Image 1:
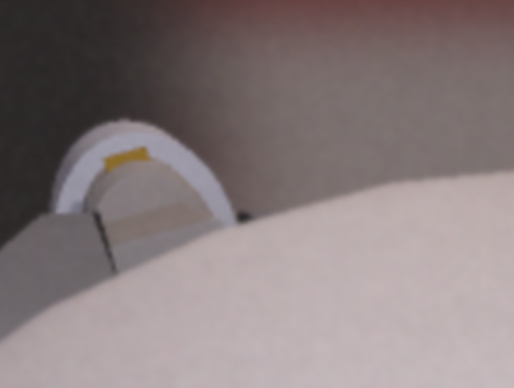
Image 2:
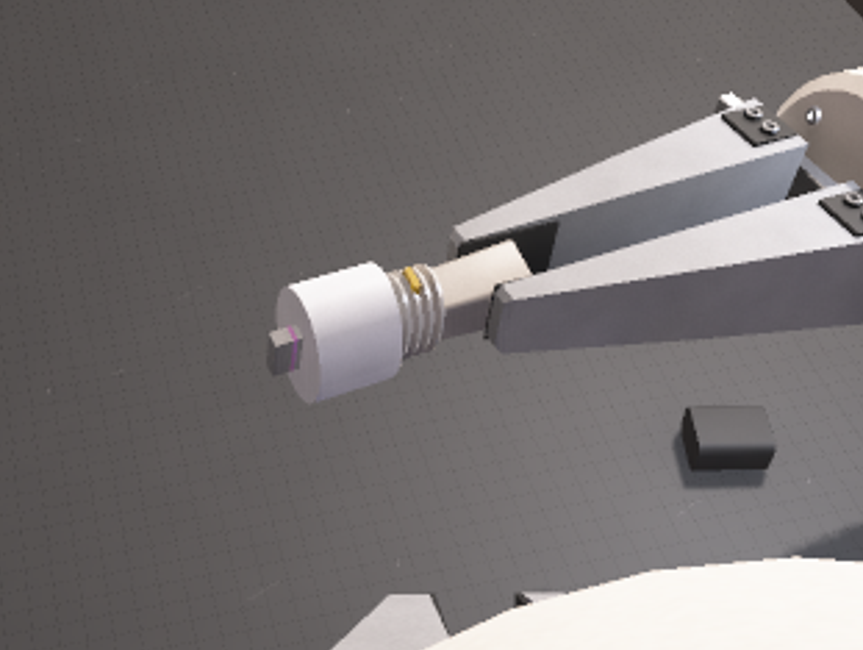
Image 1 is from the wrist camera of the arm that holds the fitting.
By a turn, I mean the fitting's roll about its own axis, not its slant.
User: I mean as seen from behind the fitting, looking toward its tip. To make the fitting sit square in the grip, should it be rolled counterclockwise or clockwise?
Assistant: Clockwise
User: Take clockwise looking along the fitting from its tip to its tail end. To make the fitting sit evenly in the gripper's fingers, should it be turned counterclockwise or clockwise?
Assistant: Counterclockwise
